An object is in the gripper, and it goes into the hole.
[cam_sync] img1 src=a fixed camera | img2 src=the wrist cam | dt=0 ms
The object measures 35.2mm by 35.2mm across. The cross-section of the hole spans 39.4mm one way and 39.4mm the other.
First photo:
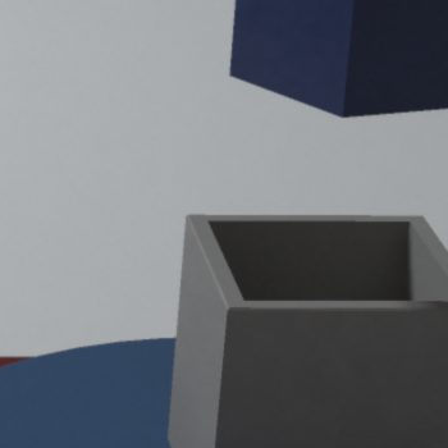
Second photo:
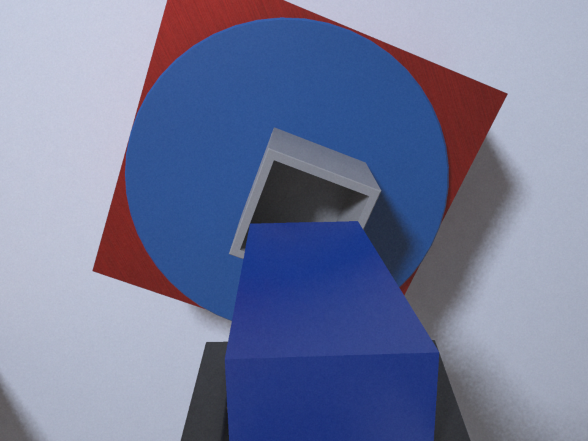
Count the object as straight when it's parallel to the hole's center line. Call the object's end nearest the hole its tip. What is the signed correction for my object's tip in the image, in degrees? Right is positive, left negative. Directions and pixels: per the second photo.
2.6°
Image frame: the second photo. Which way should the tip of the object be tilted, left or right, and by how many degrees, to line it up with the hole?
Right, 2.6 degrees
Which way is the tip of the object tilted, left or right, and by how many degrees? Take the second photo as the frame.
Left, 2.6 degrees
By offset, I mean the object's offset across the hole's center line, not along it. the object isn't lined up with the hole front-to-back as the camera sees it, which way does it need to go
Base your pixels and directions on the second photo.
forward, toward the camera
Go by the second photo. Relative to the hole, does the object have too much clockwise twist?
No.
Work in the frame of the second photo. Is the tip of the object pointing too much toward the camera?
No
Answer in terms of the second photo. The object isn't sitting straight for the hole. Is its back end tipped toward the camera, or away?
Toward
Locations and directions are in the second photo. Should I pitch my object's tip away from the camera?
No.
